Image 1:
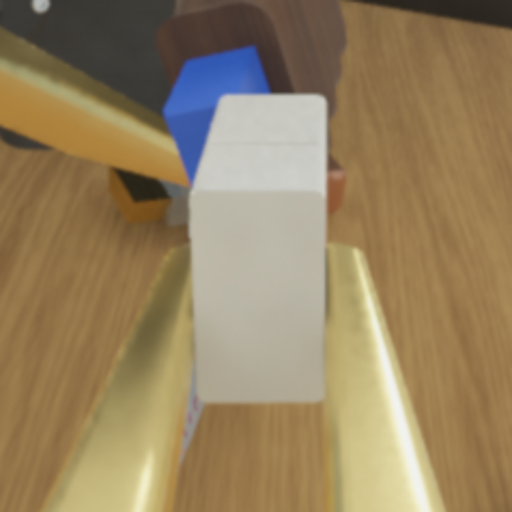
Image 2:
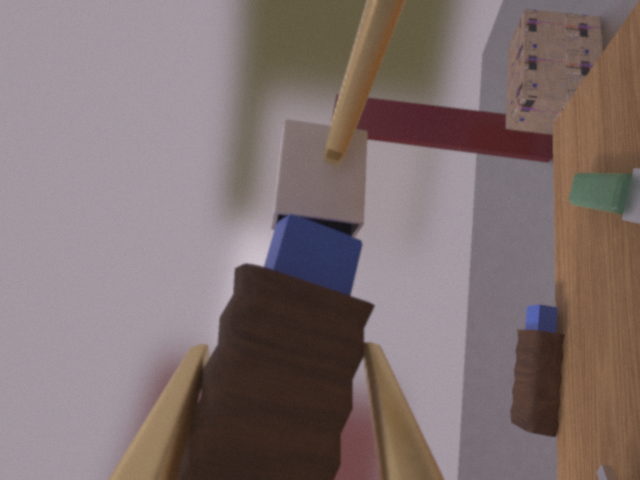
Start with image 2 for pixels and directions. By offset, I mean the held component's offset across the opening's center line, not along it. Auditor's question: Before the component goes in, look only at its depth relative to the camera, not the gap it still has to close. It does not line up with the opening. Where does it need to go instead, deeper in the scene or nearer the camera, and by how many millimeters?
Deeper in the scene, 8 mm
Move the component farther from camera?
Yes
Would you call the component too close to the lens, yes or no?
Yes
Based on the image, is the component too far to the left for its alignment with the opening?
No
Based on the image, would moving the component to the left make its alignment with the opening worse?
No
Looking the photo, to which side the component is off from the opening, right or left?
Right
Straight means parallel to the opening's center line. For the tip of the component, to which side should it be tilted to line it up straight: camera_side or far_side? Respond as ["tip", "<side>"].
["tip", "far_side"]
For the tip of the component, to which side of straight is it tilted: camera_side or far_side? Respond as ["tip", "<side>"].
["tip", "camera_side"]
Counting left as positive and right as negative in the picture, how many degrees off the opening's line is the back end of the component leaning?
10°
